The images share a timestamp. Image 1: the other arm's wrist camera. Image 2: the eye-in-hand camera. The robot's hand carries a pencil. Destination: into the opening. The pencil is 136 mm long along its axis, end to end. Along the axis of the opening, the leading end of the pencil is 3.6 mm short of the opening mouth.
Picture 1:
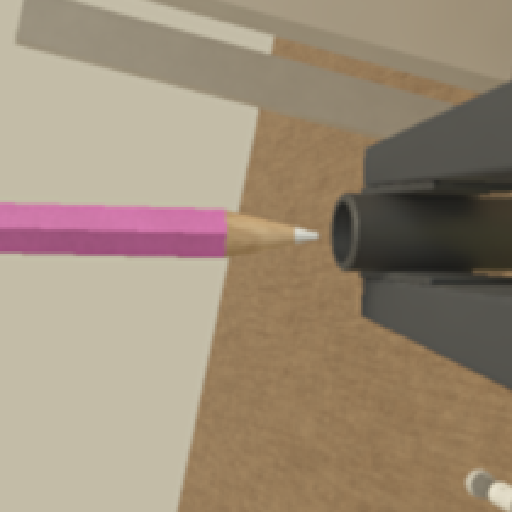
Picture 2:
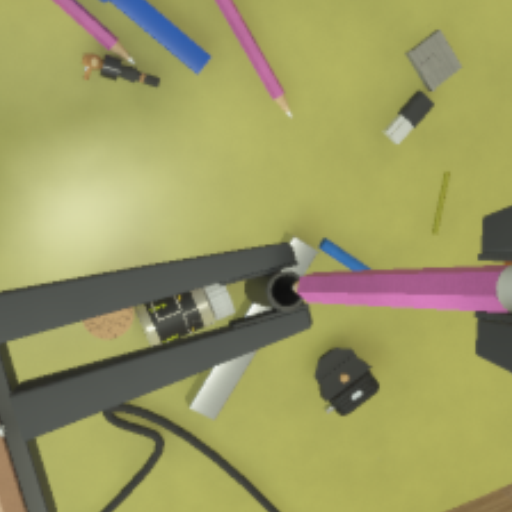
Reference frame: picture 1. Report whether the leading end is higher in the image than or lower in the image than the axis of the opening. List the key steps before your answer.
Leading end at (317, 236), opening at (342, 232)
Gap along the axis ≈ 3.6 mm
Pushed straight in, it lands at (338, 236)
Its miss has a component of 4.6 px toward the bottom of the picture
Scale that way ≈ 6.21 px/mm
Offset = 4.6 / 6.21 = 0.7 mm
Answer: lower

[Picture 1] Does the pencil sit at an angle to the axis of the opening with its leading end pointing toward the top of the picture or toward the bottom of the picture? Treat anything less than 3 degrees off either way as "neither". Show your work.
Leading end at (317, 236)
30 mm back along its center line: (130, 231)
If it were straight, that would be at (132, 234)
The difference has a component of 2.4 px toward the top of the picture
At about 6.36 px/mm, that's 2.4 / 6.36 = 0.4 mm
Its tail end leans asin(0.4 / 30) = 1° that way, so its leading end points toward the bottom of the picture
Answer: neither

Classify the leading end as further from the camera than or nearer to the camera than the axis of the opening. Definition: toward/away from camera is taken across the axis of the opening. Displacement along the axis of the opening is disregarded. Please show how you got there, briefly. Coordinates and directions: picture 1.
Picture 1: leading end at (317, 236), opening at (342, 232)
Picture 2: leading end at (293, 287), opening at (286, 290)
Let g be the gap along the axis, d the offset away from picture 1's camera, and s the offset downward in picture 1
s ≈ 0.7 mm
In picture 1 it looks 4.0 mm out along the axis: 0.94 g + 0.33 d = 4.0
In picture 2 it looks 1.9 mm out along the axis: 0.21 g + 0.9 d - 0.37 s = 1.9
Solving: g = 3.7 mm, d = 1.5 mm
Answer: further

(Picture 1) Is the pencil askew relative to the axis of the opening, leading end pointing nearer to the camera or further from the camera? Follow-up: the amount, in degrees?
7 degrees nearer
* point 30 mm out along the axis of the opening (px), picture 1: (157, 229)
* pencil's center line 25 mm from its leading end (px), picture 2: (323, 287)
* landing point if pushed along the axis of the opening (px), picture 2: (291, 287)
